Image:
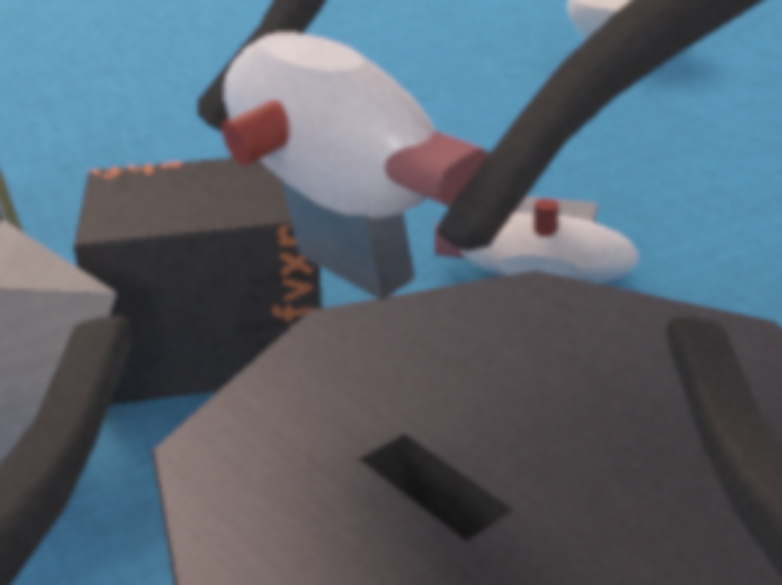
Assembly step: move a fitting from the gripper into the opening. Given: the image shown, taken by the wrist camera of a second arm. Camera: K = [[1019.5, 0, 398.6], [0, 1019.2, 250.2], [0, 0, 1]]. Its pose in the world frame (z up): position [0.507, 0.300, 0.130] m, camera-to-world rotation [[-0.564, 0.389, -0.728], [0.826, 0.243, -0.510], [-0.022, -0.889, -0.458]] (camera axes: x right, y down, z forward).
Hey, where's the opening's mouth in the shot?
(433, 483)
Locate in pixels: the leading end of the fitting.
(356, 268)
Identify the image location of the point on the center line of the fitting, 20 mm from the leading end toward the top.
(332, 155)
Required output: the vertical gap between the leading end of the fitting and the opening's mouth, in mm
23.4
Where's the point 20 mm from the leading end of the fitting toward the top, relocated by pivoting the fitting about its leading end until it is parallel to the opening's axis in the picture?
(350, 148)
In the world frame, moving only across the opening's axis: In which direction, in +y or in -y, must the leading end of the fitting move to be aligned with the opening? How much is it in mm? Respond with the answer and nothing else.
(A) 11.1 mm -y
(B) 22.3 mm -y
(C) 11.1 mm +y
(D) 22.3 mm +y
D
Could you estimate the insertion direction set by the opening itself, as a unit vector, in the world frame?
[0.00, 0.00, -1.00]
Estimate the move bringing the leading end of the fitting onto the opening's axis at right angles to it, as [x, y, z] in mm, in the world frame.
[12.9, 22.3, 0.0]
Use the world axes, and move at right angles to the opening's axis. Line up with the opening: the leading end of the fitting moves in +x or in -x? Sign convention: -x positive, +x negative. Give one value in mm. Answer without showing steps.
-12.9
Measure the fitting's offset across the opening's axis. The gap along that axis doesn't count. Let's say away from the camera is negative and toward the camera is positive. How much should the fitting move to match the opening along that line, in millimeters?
+23.4 mm
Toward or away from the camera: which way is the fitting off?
Away from the camera
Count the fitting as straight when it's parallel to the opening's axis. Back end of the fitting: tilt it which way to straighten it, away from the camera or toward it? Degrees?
Away from the camera, 6°
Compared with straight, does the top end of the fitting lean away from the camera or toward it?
toward
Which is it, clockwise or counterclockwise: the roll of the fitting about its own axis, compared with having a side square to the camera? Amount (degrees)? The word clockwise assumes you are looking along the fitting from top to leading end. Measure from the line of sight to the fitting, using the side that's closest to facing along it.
32° counterclockwise
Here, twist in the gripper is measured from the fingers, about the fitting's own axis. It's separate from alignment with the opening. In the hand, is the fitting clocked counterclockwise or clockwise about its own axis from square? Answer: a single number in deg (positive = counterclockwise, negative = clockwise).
0
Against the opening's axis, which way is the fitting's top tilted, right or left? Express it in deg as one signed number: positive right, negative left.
-8
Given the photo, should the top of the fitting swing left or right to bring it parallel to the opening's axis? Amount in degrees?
8° right
